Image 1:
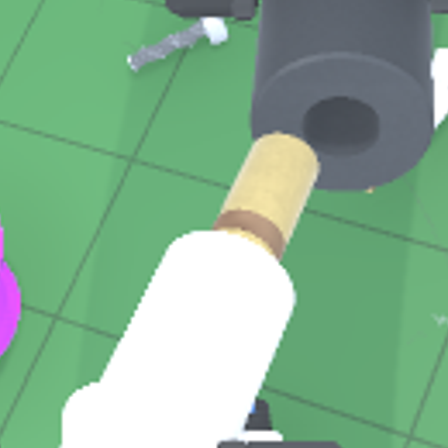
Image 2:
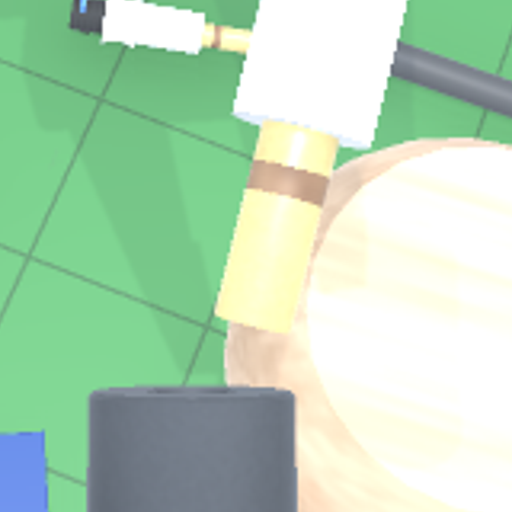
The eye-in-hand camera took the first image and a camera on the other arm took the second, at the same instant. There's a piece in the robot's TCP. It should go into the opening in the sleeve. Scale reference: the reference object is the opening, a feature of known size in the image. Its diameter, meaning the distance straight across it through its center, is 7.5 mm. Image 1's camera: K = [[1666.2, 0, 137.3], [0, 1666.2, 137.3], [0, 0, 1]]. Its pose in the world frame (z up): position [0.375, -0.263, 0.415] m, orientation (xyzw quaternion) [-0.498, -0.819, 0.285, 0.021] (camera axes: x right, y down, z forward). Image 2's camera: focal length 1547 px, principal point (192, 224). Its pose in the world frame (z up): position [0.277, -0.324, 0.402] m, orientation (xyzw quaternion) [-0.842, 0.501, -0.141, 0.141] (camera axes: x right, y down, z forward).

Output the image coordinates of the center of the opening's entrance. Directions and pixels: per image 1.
(341, 127)

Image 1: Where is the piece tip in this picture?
(285, 159)

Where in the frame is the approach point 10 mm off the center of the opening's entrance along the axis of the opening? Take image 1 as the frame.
(338, 199)

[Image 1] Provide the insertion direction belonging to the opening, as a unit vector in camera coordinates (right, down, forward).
[0.11, -0.65, 0.75]

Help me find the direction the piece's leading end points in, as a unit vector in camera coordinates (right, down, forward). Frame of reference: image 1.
[0.36, -0.62, 0.70]

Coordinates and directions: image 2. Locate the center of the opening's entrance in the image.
(191, 391)

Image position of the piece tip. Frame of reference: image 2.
(252, 325)

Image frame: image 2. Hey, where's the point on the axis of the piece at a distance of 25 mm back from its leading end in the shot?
(325, 33)

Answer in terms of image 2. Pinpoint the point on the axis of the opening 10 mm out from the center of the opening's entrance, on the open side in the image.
(191, 270)

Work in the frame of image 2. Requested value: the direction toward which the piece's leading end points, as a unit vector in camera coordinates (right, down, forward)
[-0.25, 0.97, -0.02]

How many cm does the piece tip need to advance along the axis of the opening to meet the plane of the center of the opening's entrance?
0.55 cm

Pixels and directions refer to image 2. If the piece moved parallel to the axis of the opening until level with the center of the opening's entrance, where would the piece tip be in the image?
(252, 391)

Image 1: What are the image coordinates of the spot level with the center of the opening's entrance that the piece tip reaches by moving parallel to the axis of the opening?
(288, 121)

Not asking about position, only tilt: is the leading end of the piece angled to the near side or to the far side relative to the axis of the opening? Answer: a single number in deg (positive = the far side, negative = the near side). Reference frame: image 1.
0

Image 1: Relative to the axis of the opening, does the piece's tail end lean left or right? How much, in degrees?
Left, 14°
